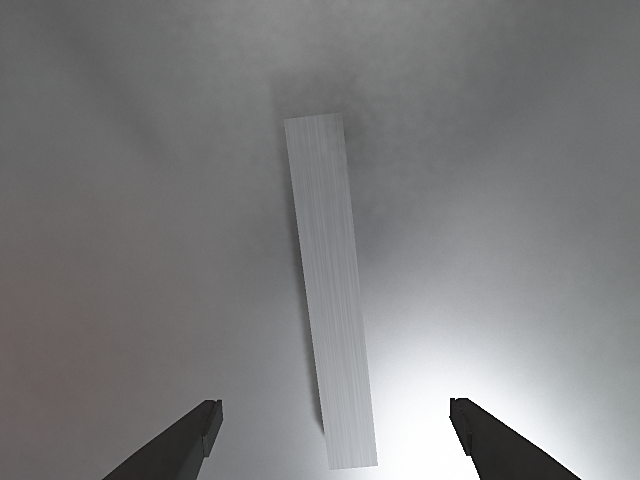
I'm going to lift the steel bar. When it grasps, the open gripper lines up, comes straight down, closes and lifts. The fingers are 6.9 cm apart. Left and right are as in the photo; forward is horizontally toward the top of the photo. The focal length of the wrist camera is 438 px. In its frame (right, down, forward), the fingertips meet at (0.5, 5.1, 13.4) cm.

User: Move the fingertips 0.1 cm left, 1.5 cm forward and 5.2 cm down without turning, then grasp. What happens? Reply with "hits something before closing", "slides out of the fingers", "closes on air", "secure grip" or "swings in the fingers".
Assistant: secure grip

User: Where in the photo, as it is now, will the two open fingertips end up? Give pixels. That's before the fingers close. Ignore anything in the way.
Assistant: (249, 304) and (415, 301)

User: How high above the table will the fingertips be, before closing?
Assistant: 1.2 cm
